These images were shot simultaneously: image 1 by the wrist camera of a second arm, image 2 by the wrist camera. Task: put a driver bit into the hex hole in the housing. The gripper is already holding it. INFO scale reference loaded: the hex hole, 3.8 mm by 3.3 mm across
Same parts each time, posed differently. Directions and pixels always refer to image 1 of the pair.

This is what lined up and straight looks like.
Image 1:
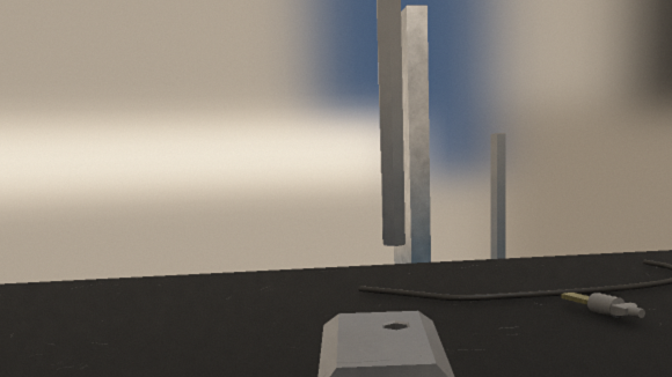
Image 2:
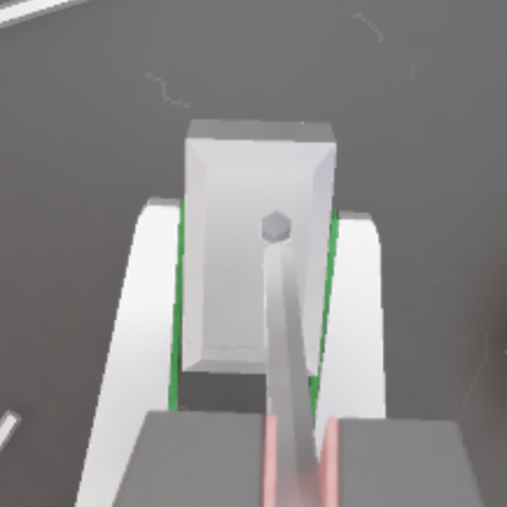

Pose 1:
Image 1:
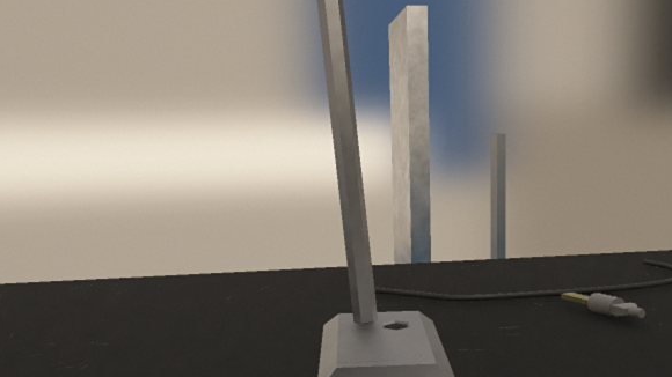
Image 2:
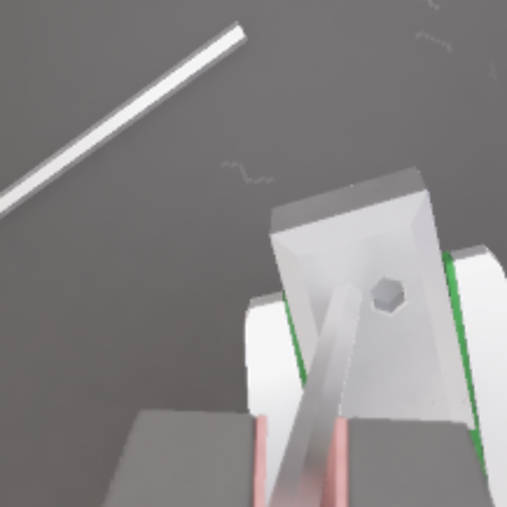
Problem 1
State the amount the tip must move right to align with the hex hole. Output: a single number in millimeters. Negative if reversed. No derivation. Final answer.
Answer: 4
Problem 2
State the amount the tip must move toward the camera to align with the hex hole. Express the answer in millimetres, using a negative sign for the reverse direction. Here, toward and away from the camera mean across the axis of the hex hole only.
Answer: 1
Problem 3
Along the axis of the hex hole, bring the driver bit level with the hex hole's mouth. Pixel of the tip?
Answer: [366, 323]
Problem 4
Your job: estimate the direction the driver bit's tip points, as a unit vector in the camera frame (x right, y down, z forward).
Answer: [0.11, 0.98, 0.15]

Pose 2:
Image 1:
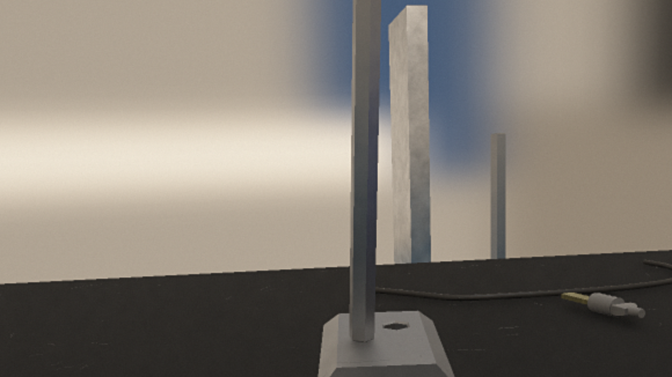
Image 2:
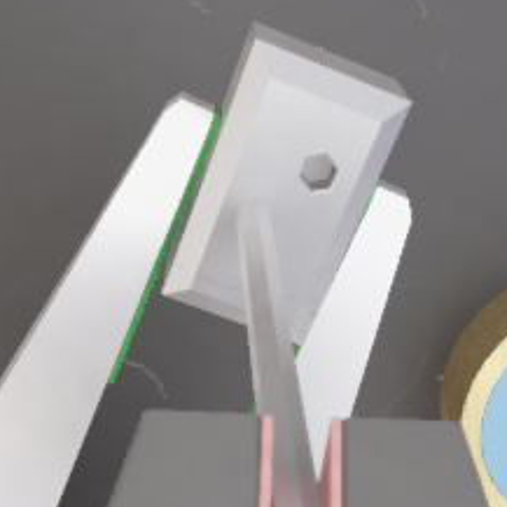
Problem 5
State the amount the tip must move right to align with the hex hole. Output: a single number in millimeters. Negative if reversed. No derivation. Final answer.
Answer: 5
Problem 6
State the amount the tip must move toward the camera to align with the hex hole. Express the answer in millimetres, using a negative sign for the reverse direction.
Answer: -6
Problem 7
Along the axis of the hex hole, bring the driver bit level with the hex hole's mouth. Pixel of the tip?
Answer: [361, 340]
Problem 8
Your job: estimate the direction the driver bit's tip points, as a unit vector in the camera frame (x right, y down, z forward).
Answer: [-0.02, 0.96, 0.27]

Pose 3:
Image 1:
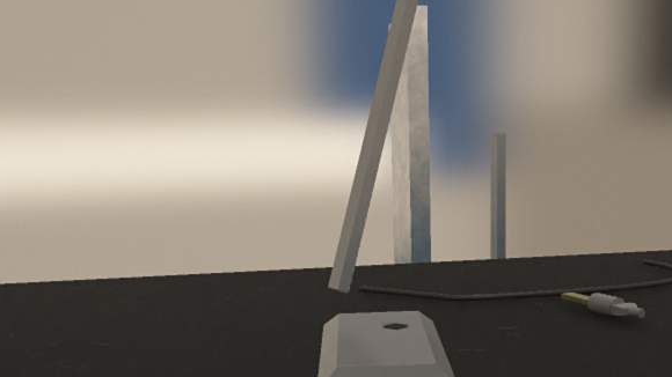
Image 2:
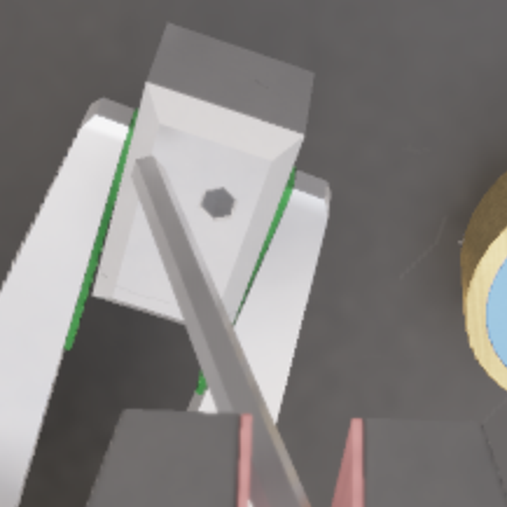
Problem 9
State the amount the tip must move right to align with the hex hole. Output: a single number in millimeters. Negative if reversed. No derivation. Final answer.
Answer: 8
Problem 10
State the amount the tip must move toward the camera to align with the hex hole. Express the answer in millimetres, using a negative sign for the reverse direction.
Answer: 4
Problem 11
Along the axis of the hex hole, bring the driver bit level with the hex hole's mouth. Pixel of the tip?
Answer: [339, 319]
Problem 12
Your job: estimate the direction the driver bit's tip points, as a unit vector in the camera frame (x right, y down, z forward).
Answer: [-0.23, 0.97, -0.01]
